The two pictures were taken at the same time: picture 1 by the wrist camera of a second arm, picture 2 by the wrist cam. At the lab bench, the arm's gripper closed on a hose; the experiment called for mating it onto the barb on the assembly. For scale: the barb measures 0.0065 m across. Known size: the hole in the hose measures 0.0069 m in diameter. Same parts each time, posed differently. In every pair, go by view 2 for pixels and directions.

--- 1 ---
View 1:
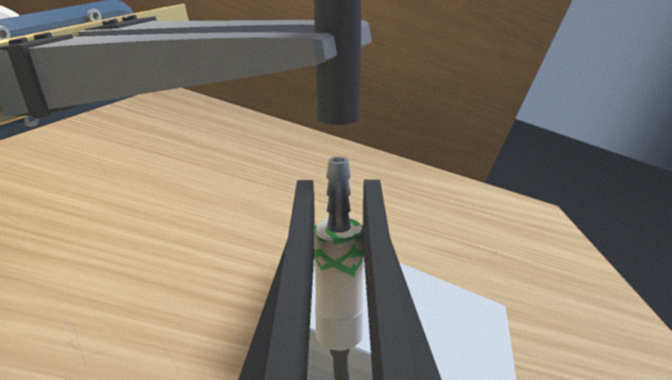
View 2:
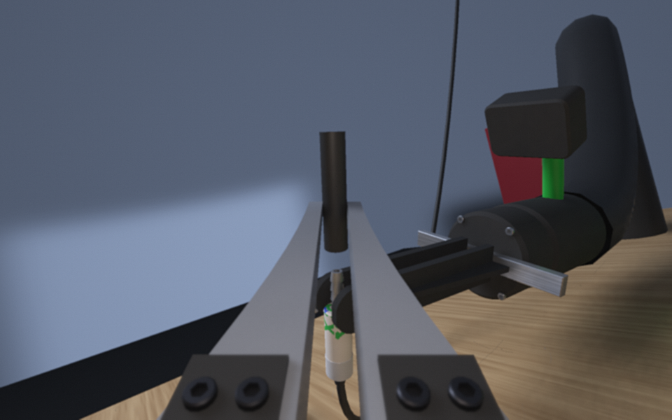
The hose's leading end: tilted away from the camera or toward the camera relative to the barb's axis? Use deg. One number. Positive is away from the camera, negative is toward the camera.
0
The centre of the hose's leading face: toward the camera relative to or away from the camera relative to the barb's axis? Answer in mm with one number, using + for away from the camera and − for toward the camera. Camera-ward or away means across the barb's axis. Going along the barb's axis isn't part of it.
0.1
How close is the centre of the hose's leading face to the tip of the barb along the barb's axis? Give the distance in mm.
10.9 mm

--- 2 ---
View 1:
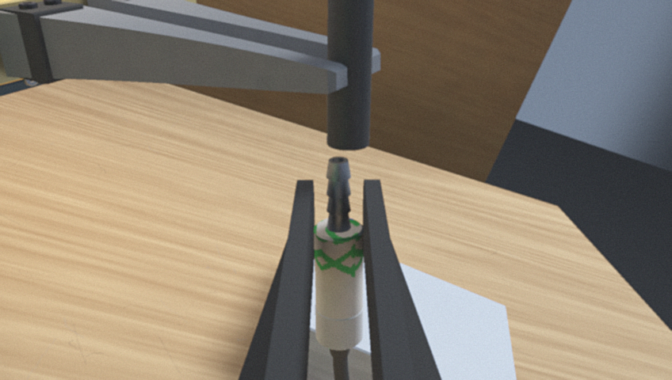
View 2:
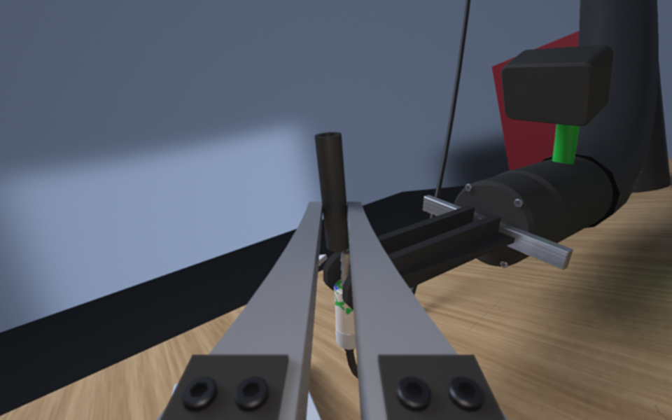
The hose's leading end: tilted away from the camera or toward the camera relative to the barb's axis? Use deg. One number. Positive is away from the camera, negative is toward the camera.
1
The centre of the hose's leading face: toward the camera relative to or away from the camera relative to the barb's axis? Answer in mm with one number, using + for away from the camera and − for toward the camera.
0.3
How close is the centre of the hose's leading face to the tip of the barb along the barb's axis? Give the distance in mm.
2.9 mm

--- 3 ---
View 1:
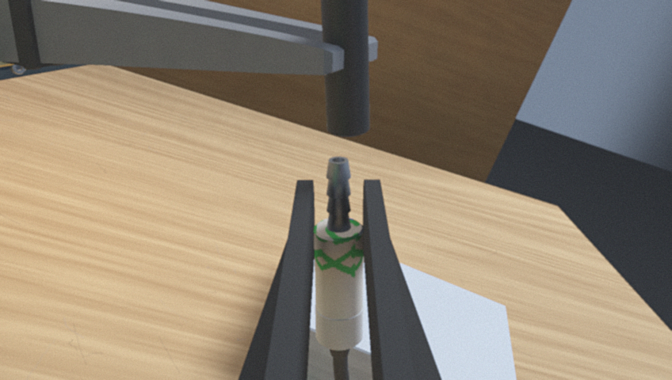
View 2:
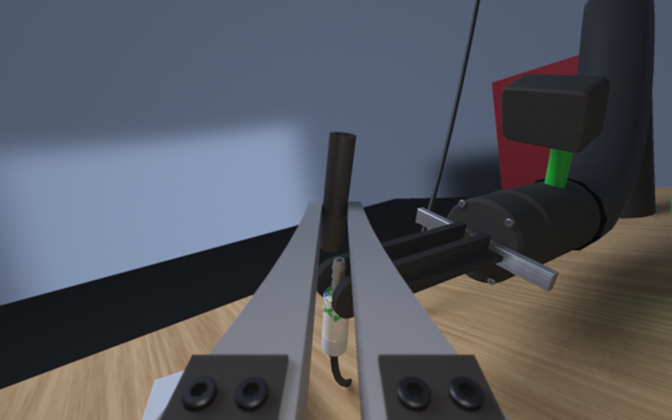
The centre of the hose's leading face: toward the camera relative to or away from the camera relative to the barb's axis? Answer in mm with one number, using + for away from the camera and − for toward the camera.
0.1
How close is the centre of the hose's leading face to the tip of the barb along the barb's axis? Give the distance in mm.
7.0 mm

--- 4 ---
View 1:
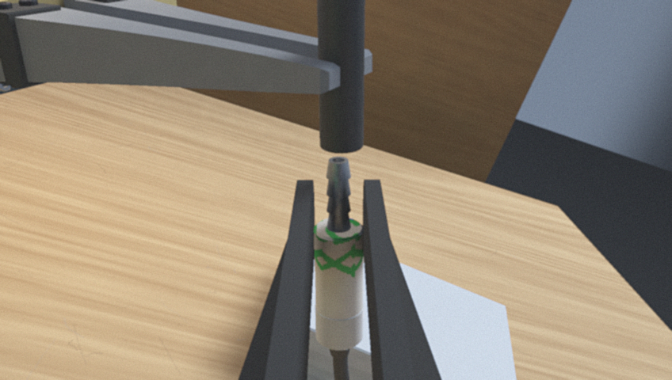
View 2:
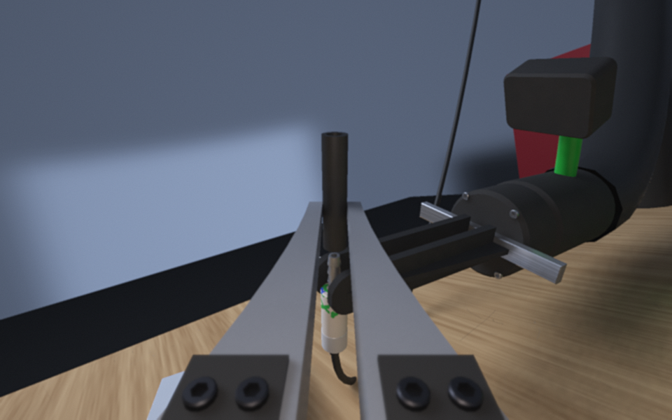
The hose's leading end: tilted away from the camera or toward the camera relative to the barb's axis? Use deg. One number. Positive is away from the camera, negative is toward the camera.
0
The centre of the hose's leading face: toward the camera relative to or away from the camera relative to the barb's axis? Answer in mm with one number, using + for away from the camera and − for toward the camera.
1.1
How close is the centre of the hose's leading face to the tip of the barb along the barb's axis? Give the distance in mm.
4.0 mm

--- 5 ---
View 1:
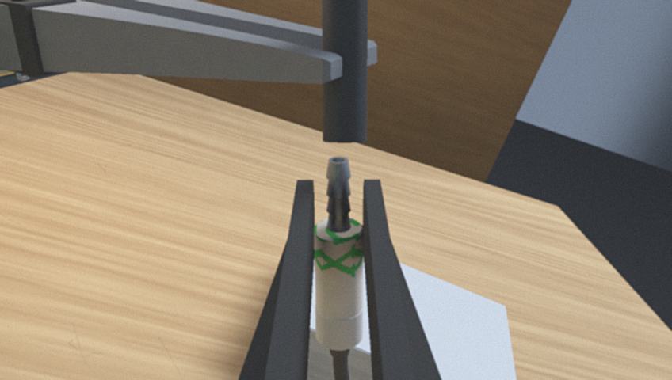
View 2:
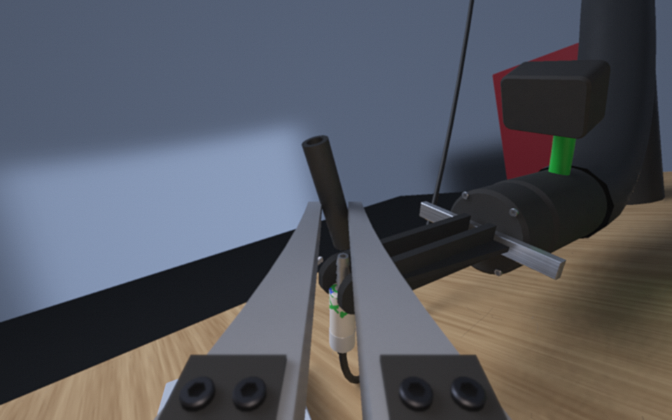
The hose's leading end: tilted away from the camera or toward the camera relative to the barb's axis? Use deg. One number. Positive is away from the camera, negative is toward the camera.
9
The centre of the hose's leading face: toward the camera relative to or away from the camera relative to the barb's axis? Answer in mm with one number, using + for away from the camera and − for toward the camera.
2.5
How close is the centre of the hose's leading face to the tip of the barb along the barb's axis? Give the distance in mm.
5.6 mm
